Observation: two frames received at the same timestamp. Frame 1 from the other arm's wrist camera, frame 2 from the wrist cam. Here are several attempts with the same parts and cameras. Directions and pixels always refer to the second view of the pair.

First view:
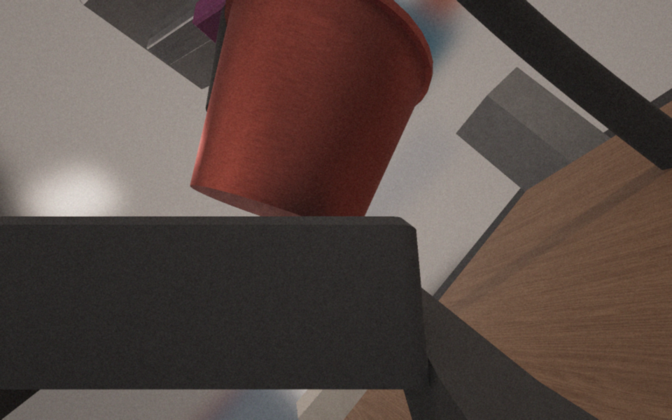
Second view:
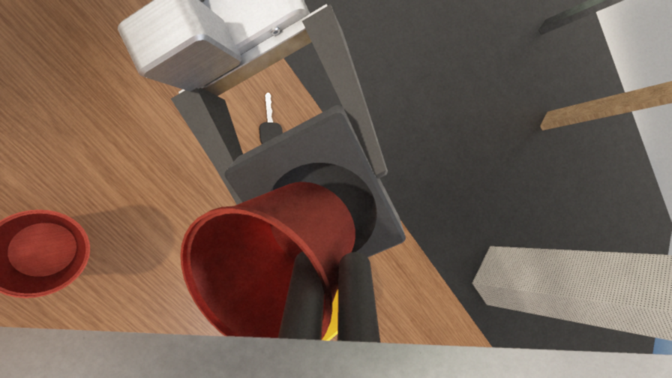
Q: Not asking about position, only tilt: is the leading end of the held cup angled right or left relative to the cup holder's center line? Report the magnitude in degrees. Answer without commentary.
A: 20 deg right
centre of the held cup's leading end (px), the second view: (310, 226)
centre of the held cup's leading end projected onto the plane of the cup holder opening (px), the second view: (312, 214)

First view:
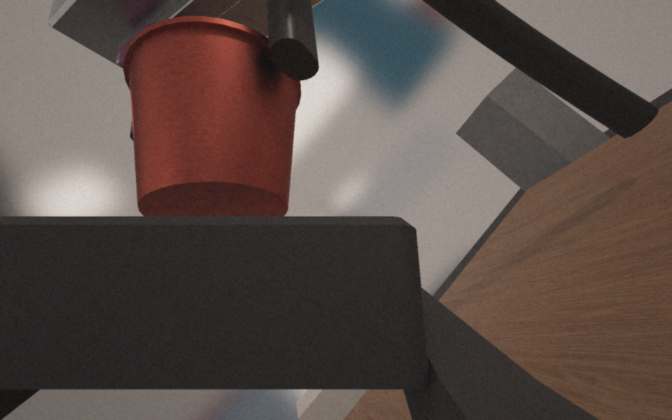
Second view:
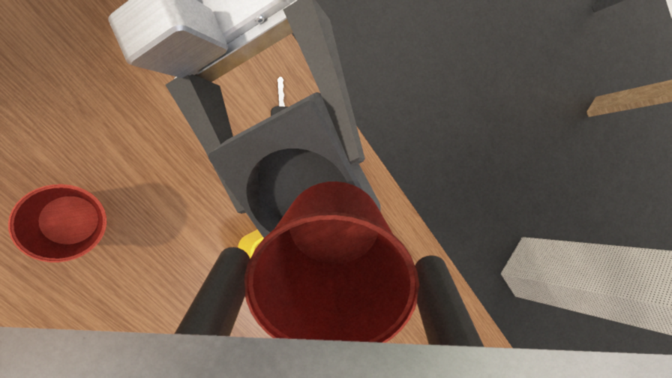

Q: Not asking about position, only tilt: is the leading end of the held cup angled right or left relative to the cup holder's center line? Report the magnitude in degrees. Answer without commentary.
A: 4 deg left
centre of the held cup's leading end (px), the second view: (334, 225)
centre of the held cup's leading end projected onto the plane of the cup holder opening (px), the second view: (338, 205)

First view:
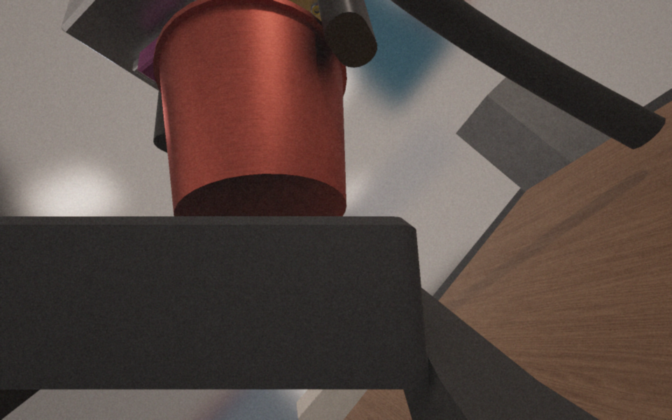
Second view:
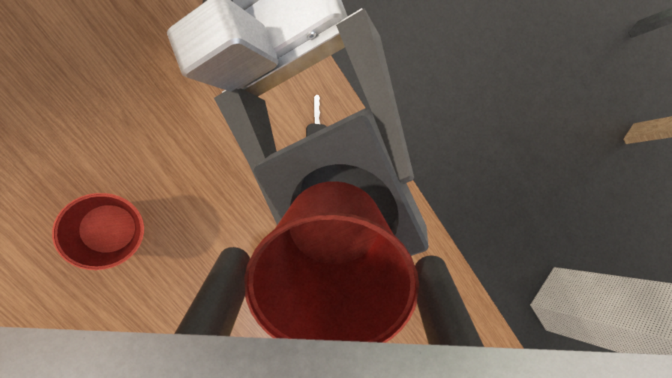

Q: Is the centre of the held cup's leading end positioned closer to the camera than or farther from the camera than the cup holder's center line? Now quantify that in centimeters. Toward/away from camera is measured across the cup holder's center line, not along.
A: 0.08 cm closer

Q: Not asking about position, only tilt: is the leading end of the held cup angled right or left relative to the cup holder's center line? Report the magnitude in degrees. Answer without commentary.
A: 9 deg left
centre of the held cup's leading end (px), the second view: (334, 225)
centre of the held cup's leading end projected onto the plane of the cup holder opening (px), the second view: (338, 213)

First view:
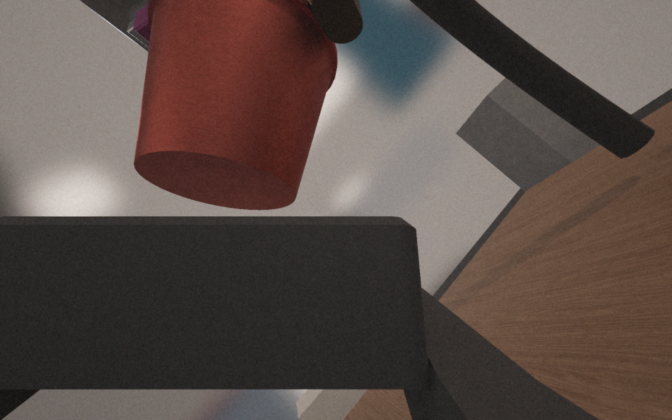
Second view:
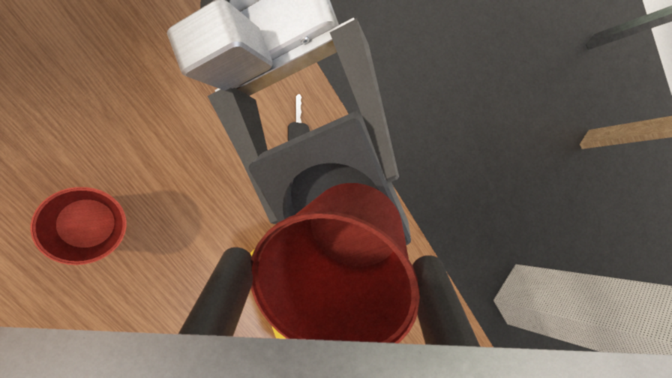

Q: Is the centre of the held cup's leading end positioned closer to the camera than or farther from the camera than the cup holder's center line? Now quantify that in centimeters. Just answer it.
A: 0.64 cm closer

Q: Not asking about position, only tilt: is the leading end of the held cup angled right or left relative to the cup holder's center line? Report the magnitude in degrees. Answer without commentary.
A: 6 deg right
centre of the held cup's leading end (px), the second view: (354, 227)
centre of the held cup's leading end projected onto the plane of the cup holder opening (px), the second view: (357, 206)
